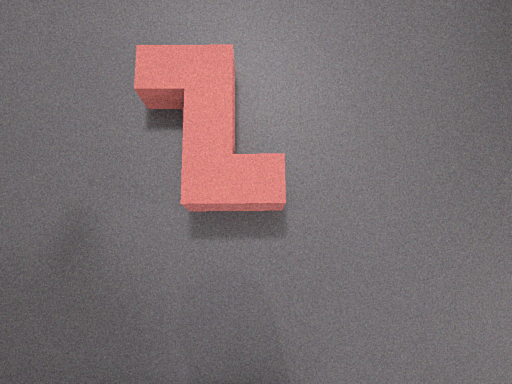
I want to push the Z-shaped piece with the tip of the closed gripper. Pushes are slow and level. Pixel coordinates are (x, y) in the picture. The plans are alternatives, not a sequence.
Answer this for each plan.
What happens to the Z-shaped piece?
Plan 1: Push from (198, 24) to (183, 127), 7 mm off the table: It slides, and turns counterclockwise by about 25° (seen from above).
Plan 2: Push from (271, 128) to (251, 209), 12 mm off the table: It slides, and turns clockwise by about 30° (seen from above).
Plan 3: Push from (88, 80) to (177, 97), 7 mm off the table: It slides, and turns clockwise by about 15° (seen from above).
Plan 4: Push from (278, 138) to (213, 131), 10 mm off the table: It slides along with almost no turn.
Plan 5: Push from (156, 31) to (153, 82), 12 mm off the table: It slides, and turns counterclockwise by about 15° (seen from above).
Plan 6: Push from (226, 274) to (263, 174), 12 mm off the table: It slides, and turns counterclockwise by about 20° (seen from above).
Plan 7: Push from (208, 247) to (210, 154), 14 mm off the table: It slides along with almost no turn.
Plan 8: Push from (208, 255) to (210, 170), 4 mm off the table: It slides along with almost no turn.
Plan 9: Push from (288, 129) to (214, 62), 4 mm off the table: It slides, and turns counterclockwise by about 20° (seen from above).
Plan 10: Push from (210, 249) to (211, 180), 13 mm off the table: It slides along with almost no turn.
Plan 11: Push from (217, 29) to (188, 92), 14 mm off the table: It slides, and turns counterclockwise by about 15° (seen from above).
